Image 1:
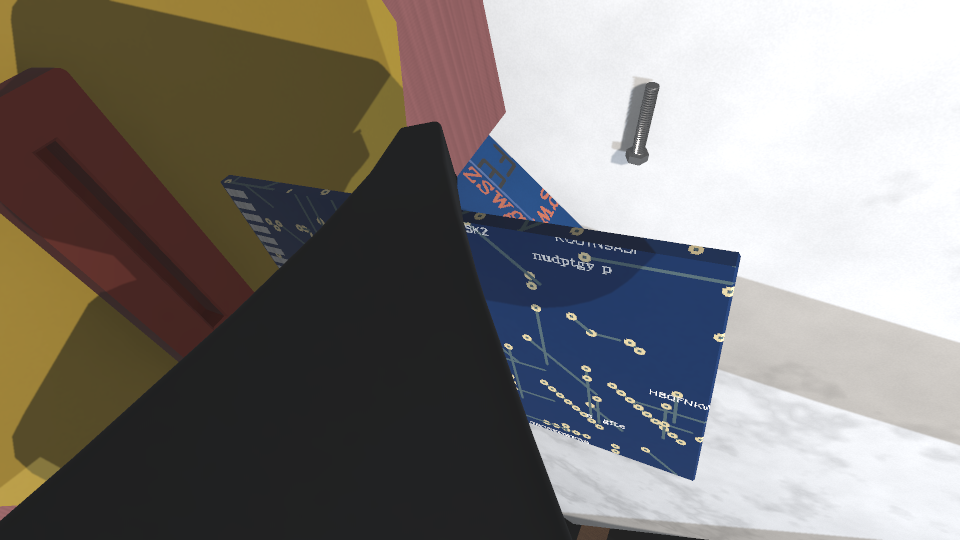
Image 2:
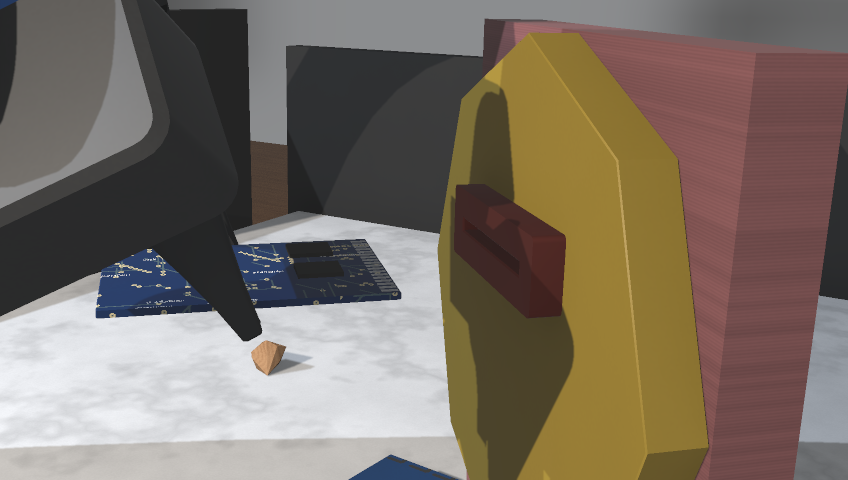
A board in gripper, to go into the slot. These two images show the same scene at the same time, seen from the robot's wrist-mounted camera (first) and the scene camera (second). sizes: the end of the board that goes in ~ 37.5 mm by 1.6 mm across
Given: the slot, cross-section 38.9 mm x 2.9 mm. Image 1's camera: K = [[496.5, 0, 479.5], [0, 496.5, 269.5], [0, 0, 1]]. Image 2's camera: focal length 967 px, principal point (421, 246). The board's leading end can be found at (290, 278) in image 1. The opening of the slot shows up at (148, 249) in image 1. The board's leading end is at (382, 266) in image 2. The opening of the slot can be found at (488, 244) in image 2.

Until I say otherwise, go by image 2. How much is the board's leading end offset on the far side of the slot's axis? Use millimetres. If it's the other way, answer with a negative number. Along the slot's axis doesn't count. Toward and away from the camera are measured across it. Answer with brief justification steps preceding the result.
Image 2: tip at (382, 266), slot at (488, 244)
Image 1: tip at (290, 278), slot at (148, 249)
Let g be the gap along the axis, d the offset away from image 2's camera, and s the offset downward in image 2
s ≈ 3.8 mm
In image 2 it looks 24.1 mm out along the axis: 0.95 g + 0.32 d = 24.1
In image 1 it looks 18.7 mm out along the axis: 0.5 g + 0.85 d + 0.17 s = 18.7
Solving: g = 22.7 mm, d = 7.9 mm
Answer: +7.9
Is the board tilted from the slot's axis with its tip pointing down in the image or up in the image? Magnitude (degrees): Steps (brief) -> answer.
Tip at (382, 266)
50 mm back along its center line: (151, 279)
If it were straight, that would be at (151, 278)
The difference has a component of 0.9 px down in the image
At about 4.71 px/mm, that's 0.9 / 4.71 = 0.2 mm
Its tail end leans asin(0.2 / 50) = 0° that way
Answer: 0 deg
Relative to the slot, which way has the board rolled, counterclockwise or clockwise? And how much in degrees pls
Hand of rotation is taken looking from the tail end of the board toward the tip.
Clockwise, 3 deg
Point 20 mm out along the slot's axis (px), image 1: (227, 273)
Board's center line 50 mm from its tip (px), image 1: (609, 366)
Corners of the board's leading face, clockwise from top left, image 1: (219, 181), (228, 174), (341, 347), (336, 353)
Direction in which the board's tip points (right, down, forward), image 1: [-0.87, -0.18, 0.46]
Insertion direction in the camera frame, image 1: [-0.87, -0.19, 0.46]
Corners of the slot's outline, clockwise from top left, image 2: (463, 218), (518, 262), (518, 276), (462, 229)
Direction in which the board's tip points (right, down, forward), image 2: [0.97, -0.05, 0.25]
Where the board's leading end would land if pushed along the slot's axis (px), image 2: (478, 261)
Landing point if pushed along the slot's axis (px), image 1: (201, 253)
